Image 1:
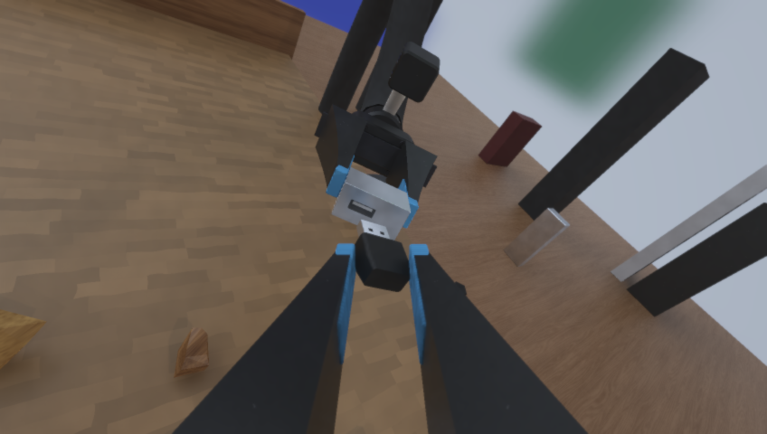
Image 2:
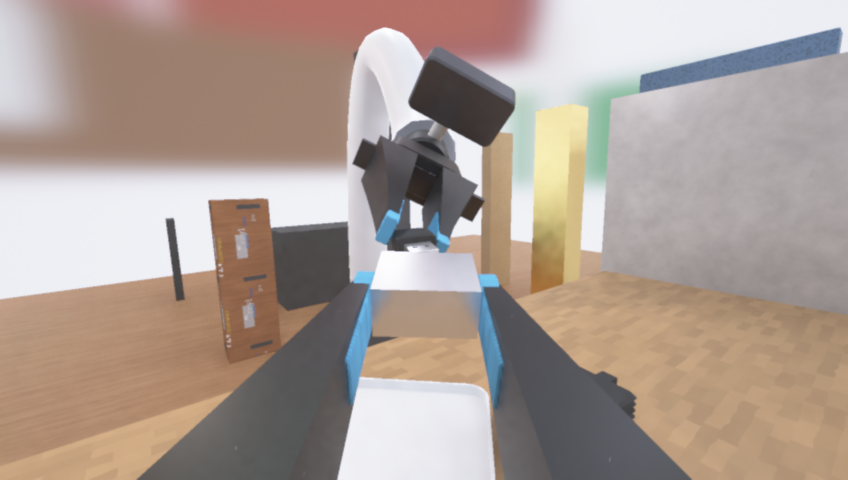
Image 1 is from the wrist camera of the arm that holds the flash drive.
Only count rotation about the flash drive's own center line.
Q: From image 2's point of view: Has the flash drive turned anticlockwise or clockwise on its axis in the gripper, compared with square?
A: Anticlockwise
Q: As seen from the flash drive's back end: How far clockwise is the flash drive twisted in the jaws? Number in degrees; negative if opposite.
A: 29
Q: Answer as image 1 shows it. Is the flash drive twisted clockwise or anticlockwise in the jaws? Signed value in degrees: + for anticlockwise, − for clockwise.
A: -29
